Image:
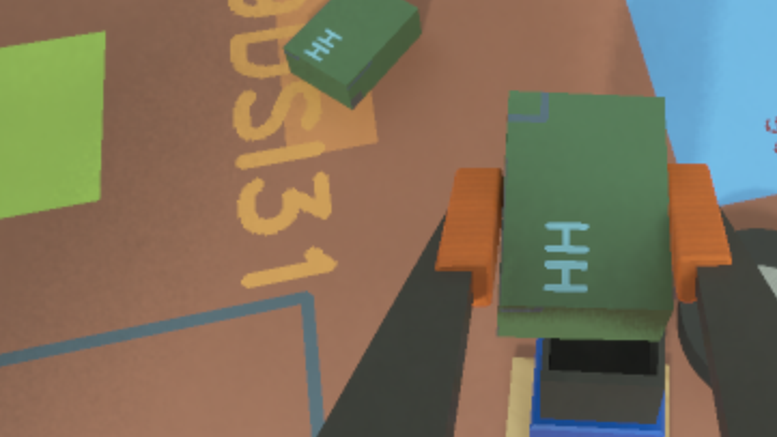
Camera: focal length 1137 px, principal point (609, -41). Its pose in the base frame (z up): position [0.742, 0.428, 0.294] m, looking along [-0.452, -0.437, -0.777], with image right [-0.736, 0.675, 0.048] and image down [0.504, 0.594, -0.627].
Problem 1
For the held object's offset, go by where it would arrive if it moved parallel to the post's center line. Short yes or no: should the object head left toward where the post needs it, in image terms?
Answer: No
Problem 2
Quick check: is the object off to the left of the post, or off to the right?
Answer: It's off to the left.
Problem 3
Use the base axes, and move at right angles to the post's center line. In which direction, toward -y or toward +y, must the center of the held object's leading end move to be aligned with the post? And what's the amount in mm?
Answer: +y, 4 mm
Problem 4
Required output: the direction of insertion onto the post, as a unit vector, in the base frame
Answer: [0.00, 0.00, -1.00]
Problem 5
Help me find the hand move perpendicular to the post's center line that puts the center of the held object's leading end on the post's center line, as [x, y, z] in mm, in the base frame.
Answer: [-3.9, 3.6, 0.0]
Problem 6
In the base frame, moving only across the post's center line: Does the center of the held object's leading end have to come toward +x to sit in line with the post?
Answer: No
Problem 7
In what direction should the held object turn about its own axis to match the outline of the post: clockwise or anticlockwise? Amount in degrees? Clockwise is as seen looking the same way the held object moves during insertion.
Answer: Clockwise, 3 degrees
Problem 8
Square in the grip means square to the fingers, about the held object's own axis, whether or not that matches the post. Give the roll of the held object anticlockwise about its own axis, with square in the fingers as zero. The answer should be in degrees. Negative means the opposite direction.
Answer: -1
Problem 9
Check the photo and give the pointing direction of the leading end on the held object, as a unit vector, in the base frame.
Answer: [0.00, -0.07, -1.00]
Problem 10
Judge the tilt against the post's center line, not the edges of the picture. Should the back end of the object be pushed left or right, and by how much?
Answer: Left, 3°
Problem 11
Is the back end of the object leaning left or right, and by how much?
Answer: Right, 3°
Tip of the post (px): (606, 296)
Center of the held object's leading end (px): (579, 231)
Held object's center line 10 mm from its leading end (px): (584, 205)
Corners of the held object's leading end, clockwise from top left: (506, 132), (652, 138), (659, 341), (496, 337)
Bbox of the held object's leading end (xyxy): [496, 132, 659, 341]
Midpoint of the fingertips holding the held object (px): (582, 184)
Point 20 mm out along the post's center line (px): (611, 246)
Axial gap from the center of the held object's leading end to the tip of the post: 25 mm
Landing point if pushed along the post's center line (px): (575, 295)
